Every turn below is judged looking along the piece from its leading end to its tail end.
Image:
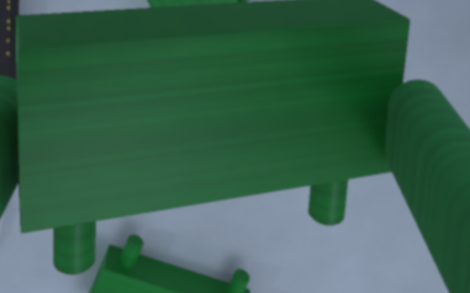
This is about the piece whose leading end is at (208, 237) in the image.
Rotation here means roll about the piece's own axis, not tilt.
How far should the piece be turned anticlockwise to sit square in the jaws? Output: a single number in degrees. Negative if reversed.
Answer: 18
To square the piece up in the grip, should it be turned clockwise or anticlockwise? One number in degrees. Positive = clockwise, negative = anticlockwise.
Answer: -18
